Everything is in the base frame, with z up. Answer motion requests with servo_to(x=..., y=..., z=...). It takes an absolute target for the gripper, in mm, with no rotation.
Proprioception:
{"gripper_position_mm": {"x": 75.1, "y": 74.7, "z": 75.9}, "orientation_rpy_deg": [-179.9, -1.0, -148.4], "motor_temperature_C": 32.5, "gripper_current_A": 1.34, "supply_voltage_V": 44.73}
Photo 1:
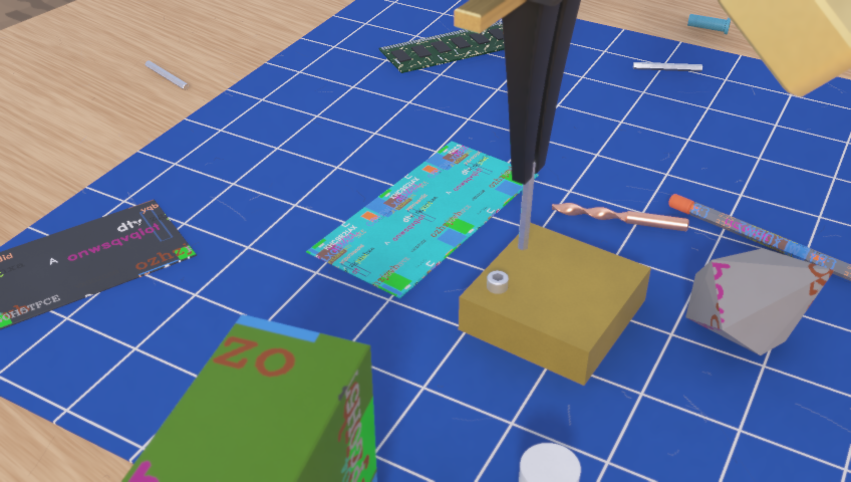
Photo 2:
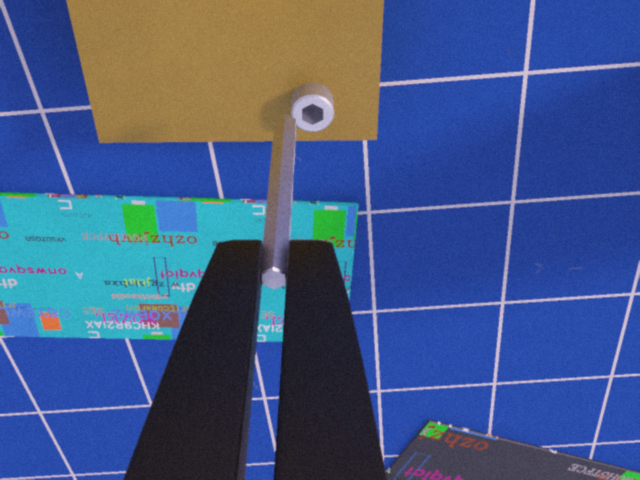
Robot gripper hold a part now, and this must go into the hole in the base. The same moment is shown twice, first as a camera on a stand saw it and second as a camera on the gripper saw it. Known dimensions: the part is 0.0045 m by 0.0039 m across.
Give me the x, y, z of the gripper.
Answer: {"x": 75.1, "y": 74.7, "z": 75.9}
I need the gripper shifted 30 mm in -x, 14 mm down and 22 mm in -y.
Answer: servo_to(x=45.1, y=52.7, z=61.9)
